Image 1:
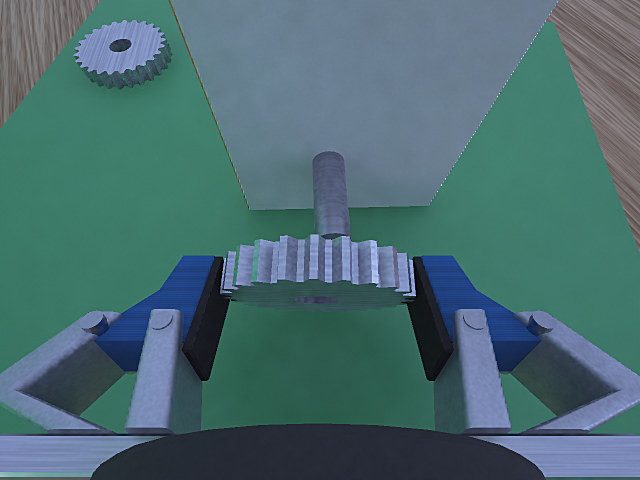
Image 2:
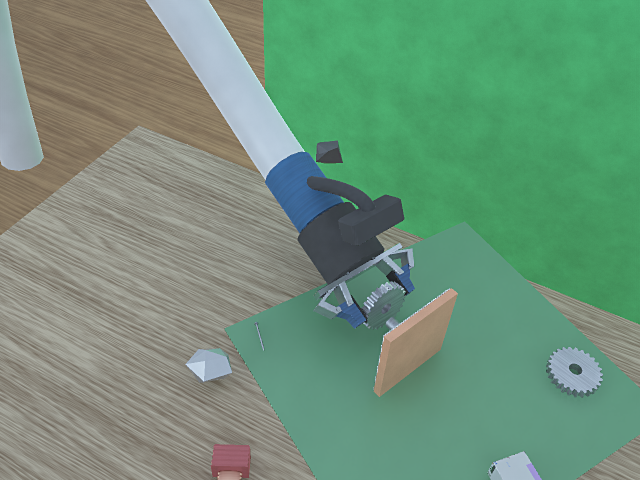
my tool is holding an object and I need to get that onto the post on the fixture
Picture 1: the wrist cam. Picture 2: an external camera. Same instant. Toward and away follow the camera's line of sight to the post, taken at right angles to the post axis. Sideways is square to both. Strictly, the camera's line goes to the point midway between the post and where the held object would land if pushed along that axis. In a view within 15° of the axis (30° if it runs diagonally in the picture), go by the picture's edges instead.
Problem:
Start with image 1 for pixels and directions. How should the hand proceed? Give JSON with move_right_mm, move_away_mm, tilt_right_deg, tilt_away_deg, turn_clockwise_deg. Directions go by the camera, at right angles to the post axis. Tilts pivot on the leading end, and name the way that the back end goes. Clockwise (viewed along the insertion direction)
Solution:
{"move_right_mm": 4.9, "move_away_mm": 5.9, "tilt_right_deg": 3, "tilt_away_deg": -5, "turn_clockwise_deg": 0}
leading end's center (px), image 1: x=318, y=267
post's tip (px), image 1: x=333, y=241
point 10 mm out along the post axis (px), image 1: x=334, y=270
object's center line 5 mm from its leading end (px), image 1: x=318, y=284
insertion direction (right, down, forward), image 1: [-0.03, -0.90, 0.43]
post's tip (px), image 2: x=389, y=321
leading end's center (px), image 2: x=386, y=308
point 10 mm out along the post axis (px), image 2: x=382, y=315
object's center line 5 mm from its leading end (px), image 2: x=382, y=305
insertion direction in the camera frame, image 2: [0.65, 0.57, -0.51]
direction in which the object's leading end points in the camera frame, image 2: [0.61, 0.53, -0.60]
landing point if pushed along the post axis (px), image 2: x=394, y=315
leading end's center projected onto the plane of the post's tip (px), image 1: x=317, y=234
